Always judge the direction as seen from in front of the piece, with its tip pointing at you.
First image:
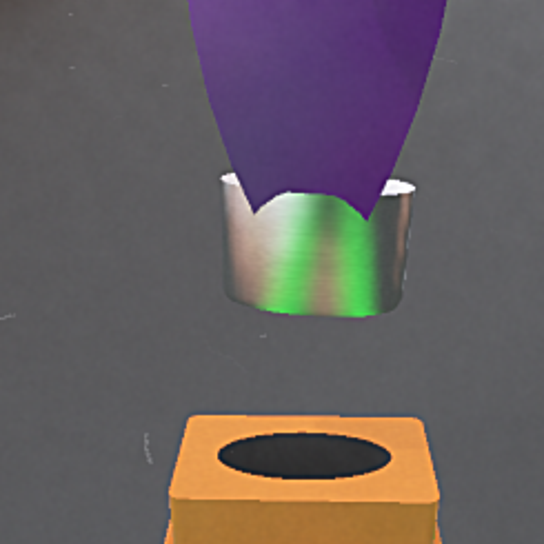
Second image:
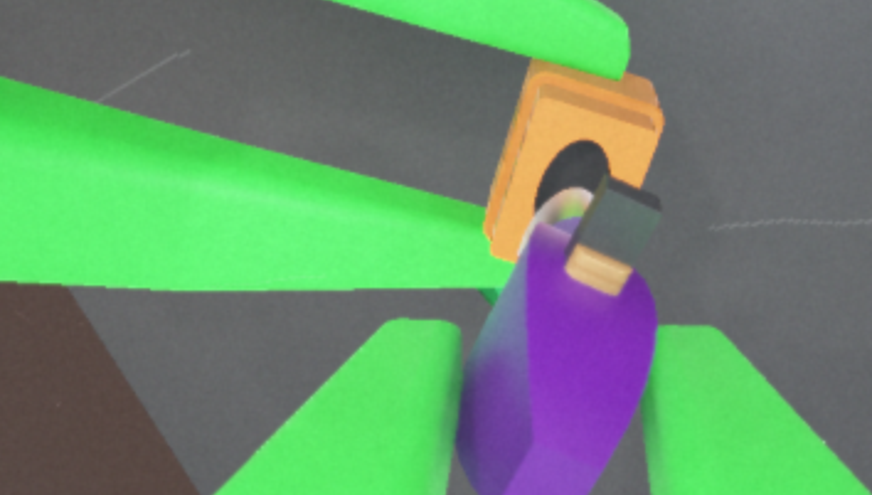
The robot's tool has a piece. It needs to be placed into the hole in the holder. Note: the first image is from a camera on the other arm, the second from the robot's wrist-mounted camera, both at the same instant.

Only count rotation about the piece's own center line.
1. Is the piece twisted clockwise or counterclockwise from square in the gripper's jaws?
counterclockwise

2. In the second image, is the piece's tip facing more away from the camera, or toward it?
away
